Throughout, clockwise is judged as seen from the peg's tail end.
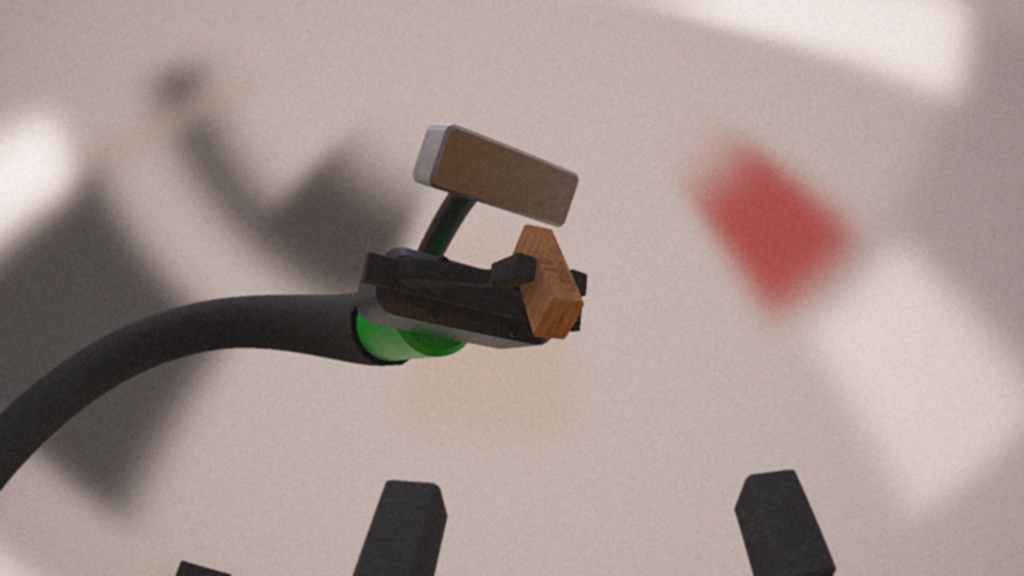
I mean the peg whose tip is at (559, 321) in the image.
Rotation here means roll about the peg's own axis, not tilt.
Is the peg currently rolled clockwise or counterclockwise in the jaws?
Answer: clockwise
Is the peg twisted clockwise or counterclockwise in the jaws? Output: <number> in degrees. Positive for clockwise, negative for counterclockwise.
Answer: 10
